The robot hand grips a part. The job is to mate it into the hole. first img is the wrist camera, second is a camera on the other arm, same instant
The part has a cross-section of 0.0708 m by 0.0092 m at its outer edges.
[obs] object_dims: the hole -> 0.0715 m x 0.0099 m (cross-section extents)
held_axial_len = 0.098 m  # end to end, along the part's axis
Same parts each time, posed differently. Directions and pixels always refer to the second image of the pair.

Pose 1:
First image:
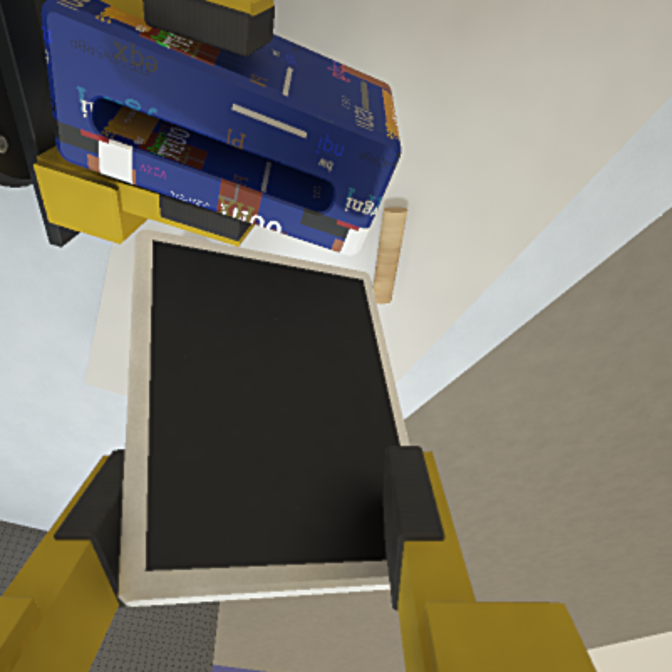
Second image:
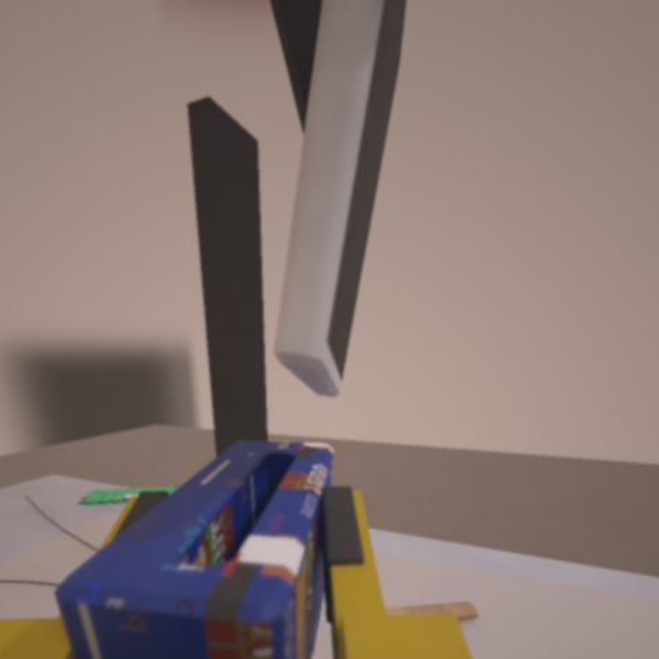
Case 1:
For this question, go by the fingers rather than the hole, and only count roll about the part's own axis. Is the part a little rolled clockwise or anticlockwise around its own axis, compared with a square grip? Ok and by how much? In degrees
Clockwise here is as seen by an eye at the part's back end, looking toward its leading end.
clockwise, 22.8 degrees

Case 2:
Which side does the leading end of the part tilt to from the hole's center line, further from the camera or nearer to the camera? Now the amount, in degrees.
nearer, 10.6 degrees

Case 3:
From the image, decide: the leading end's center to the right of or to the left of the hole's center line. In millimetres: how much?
right, 16 mm

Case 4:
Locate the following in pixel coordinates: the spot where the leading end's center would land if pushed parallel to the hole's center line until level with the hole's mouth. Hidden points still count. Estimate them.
(314, 469)

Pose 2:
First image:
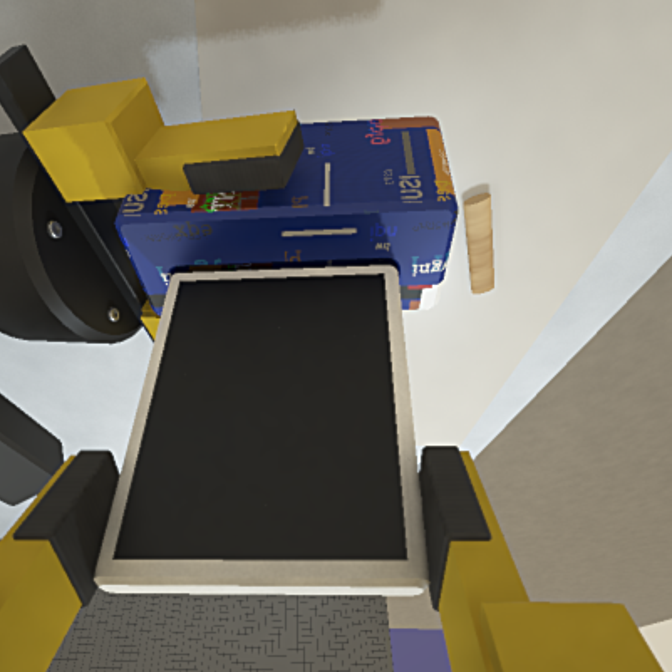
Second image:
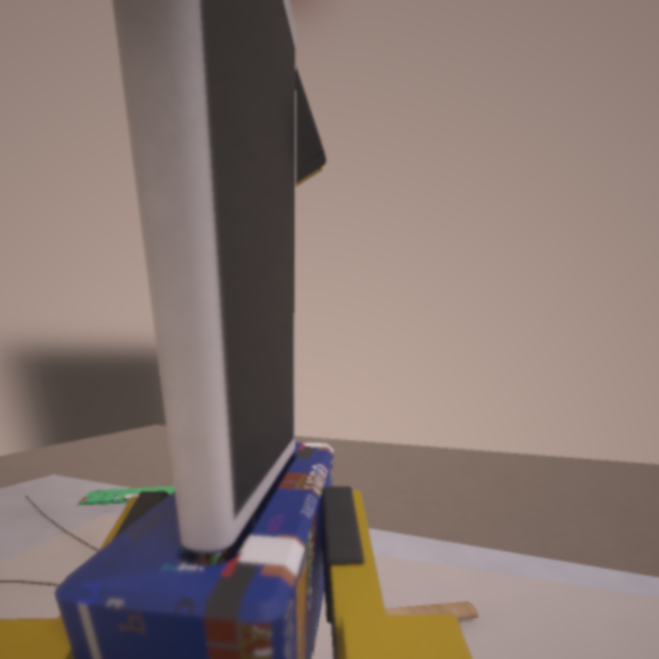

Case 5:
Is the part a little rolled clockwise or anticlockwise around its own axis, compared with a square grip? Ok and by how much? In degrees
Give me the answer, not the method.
0.0 degrees

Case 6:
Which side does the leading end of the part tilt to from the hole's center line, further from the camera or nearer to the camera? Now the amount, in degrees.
further, 0.1 degrees

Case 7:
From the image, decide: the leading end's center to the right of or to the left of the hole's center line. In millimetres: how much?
0 mm

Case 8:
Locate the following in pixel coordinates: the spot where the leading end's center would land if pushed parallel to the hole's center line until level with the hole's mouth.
(255, 488)

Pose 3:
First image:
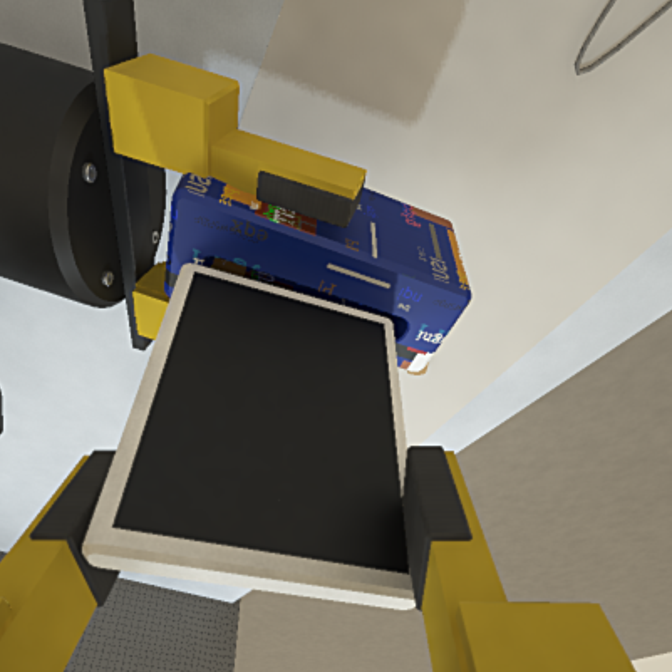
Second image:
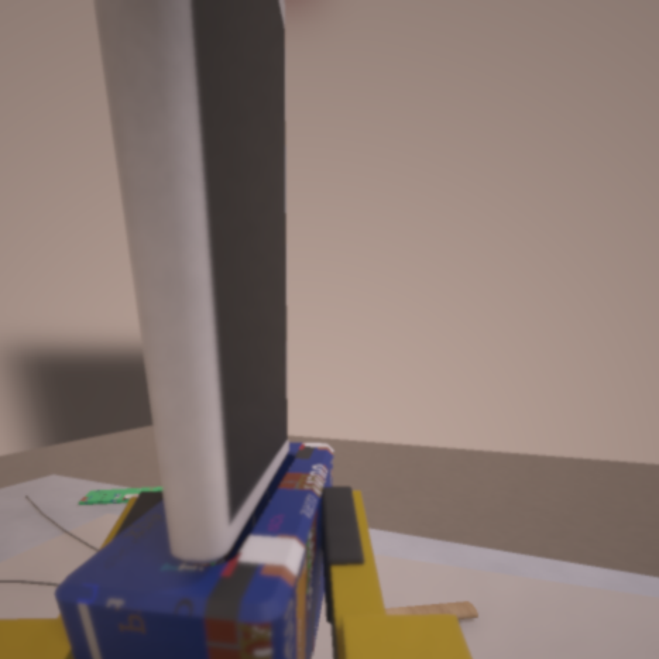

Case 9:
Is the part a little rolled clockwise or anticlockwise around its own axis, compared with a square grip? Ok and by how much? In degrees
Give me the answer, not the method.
clockwise, 19.7 degrees

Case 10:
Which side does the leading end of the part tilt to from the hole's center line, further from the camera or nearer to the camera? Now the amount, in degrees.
nearer, 0.7 degrees

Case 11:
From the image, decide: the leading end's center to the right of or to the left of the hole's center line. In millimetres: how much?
left, 2 mm

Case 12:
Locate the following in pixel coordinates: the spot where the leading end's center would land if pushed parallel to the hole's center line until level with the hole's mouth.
(249, 497)

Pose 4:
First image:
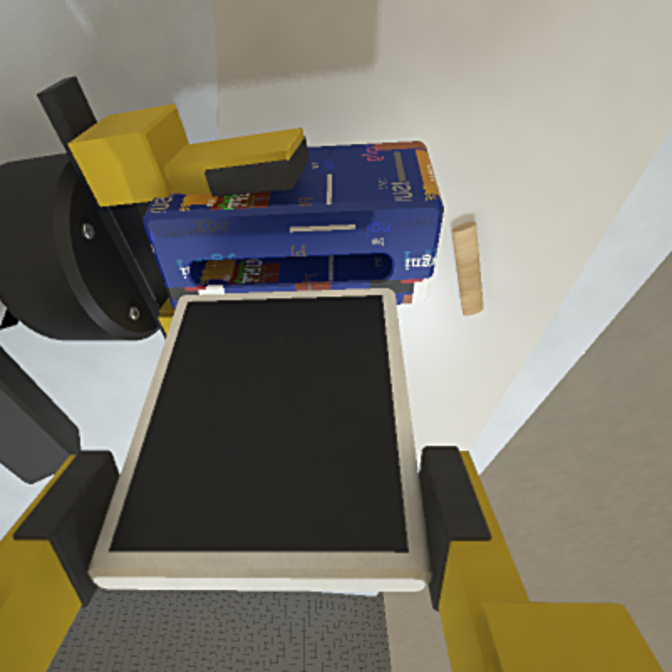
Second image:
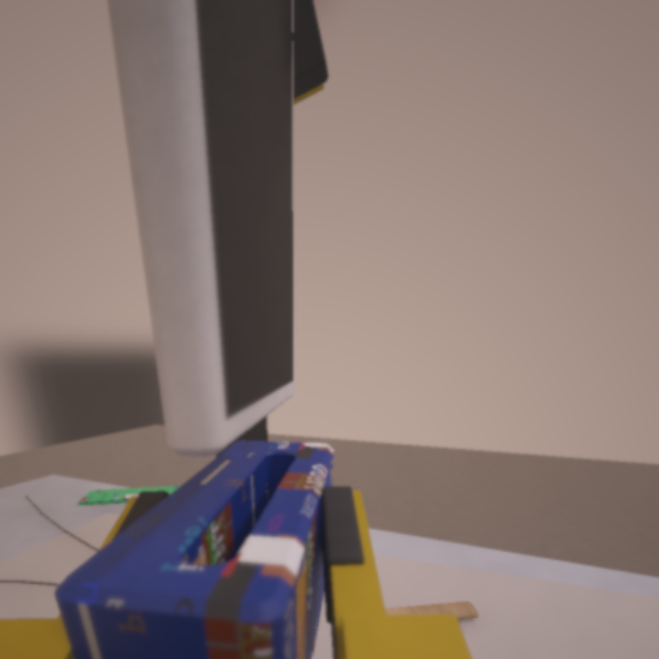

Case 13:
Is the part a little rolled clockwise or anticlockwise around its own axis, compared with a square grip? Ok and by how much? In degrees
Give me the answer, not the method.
0.0 degrees

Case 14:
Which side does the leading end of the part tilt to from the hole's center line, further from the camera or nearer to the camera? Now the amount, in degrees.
0.0 degrees

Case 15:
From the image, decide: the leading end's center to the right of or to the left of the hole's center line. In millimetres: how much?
0 mm

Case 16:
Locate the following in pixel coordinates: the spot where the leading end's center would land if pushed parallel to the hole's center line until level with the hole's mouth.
(255, 489)

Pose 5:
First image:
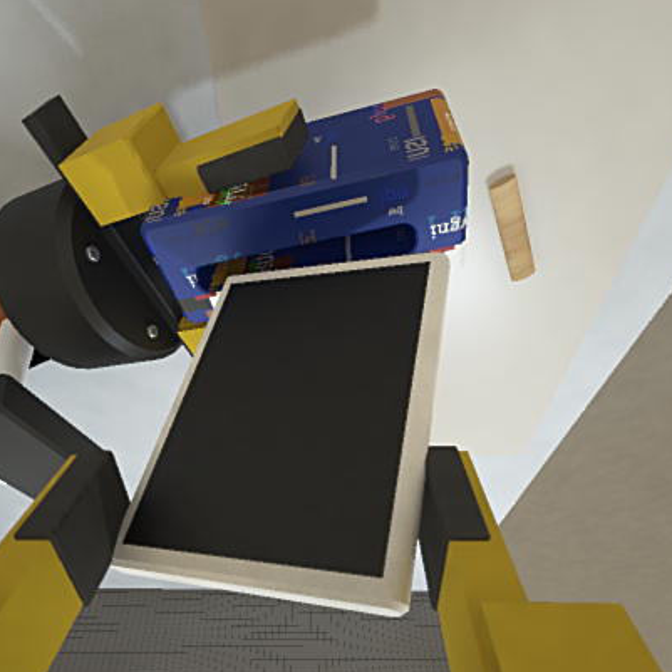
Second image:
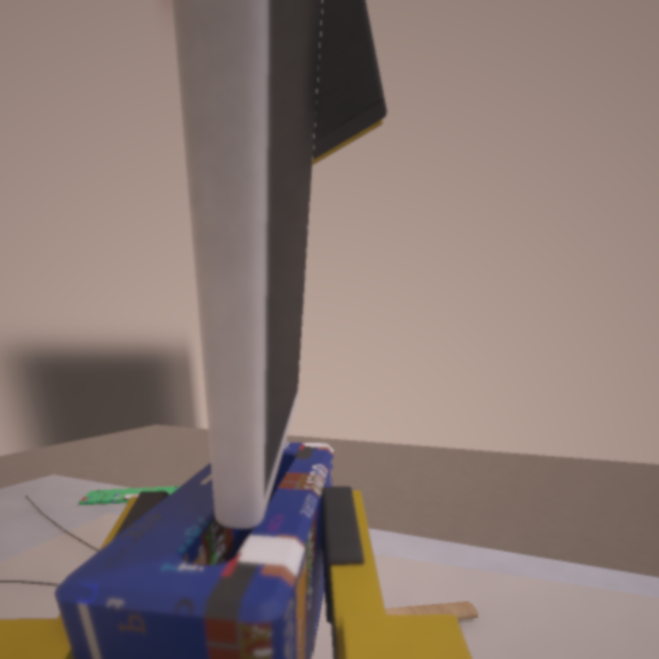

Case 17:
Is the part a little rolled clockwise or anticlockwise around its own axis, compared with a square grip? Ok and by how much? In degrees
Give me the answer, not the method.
anticlockwise, 13.7 degrees

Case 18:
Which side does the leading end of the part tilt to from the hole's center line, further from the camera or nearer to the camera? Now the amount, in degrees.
further, 13.4 degrees

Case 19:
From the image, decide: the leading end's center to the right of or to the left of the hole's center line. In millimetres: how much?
right, 3 mm

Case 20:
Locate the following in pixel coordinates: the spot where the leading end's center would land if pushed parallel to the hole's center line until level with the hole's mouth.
(268, 477)
